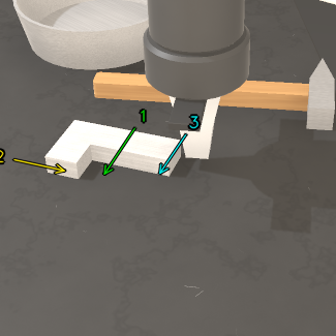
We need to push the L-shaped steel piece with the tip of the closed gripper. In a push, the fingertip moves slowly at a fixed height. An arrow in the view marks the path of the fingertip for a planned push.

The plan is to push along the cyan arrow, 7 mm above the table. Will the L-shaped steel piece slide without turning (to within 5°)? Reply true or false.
false
